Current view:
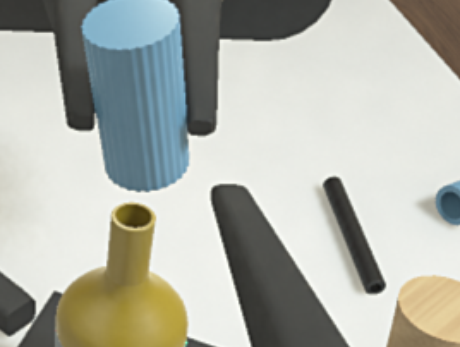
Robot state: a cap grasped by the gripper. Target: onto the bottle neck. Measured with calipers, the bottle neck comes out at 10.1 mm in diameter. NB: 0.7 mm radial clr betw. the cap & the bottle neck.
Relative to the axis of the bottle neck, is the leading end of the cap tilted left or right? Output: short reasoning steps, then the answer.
Leading end at [146, 162]
30 mm back along its center line: [131, 30]
If it were straight, that would be at [163, 21]
The difference has a component of 31.2 px left
At about 5.93 px/mm, that's 31.2 / 5.93 = 5.3 mm
Its rear end leans asin(5.3 / 30) = 10° that way, so its leading end points right
So: Right

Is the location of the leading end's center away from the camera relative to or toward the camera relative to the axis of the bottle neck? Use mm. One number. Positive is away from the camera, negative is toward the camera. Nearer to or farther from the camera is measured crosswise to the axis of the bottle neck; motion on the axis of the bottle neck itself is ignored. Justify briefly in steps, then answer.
Leading end at [146, 162], bottle neck at [133, 215]
Gap along the axis ≈ 25.0 mm
Pushed straight on, it lands at [135, 257]
Its miss has a component of 41.3 px toward the camera
Scale that way ≈ 3.05 px/mm
Offset = 41.3 / 3.05 = 13.5 mm
So: -13.5

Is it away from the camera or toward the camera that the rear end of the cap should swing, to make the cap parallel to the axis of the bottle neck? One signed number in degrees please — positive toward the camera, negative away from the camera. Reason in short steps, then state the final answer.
If it were straight, the cap would be seen about 53° from end-on
It's seen about 48° from end-on
Its rear end leans 53 - 48 = 5° toward the camera, so its leading end points away from the camera
So: -5

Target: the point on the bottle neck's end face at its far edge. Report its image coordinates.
[135, 201]

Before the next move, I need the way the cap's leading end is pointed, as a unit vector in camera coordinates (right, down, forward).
[0.18, 0.69, 0.70]

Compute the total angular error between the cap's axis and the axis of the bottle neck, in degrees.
12
